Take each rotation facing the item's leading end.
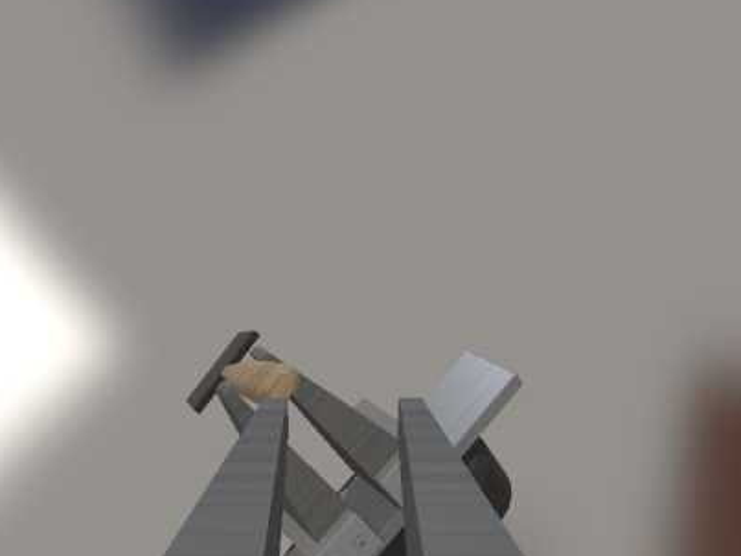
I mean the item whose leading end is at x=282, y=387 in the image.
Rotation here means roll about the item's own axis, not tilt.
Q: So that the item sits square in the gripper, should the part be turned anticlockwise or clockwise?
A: clockwise

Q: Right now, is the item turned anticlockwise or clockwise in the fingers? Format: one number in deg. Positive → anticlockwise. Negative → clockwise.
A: 6.7

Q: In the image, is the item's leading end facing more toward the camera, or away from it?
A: toward
